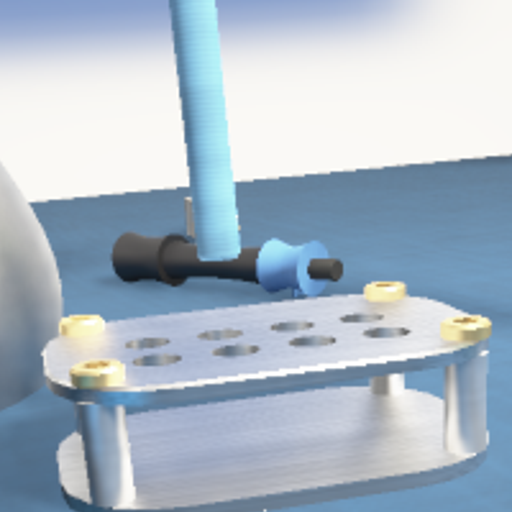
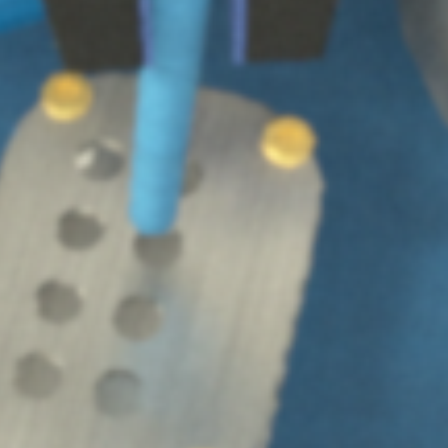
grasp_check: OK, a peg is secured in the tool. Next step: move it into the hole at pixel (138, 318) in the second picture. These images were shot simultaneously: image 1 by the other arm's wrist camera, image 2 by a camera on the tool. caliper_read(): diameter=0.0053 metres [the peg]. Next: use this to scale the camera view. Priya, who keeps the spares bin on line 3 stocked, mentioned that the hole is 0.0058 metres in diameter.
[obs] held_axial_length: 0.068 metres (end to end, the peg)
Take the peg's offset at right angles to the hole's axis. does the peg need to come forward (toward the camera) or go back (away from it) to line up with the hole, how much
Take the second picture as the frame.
forward, 8.4 mm

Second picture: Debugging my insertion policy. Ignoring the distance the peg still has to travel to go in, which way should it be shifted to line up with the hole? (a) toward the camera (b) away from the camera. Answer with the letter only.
a

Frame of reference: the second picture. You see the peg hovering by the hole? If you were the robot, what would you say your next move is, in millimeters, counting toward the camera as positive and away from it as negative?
+8.4 mm

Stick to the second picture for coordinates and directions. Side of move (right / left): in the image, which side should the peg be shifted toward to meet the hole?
Left

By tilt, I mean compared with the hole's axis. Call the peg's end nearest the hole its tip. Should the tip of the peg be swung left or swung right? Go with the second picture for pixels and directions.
It should be swung right.
